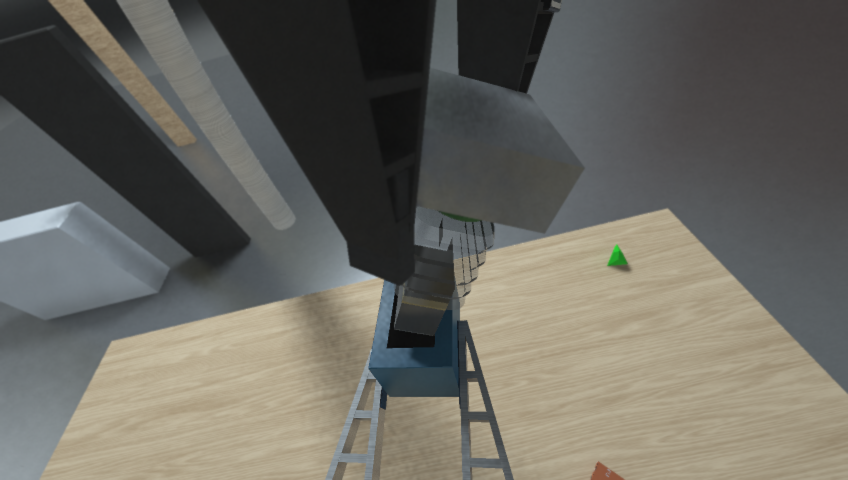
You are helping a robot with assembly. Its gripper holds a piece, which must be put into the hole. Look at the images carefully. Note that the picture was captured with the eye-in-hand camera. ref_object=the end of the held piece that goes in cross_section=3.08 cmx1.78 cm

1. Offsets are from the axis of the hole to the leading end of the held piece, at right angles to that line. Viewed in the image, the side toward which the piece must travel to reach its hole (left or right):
Left

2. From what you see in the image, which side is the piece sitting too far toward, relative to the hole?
The right

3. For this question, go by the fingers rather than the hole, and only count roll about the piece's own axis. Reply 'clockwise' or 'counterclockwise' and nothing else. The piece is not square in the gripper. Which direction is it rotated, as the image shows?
counterclockwise

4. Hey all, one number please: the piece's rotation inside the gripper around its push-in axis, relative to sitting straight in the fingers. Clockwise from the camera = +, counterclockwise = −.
-29°

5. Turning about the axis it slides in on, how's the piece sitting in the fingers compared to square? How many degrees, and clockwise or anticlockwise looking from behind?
29 degrees anticlockwise

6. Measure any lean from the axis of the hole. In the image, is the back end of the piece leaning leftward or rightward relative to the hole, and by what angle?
Rightward, 24°

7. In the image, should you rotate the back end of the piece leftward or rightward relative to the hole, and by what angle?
Leftward, 24°

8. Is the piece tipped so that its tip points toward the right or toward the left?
Its tip points toward the left.
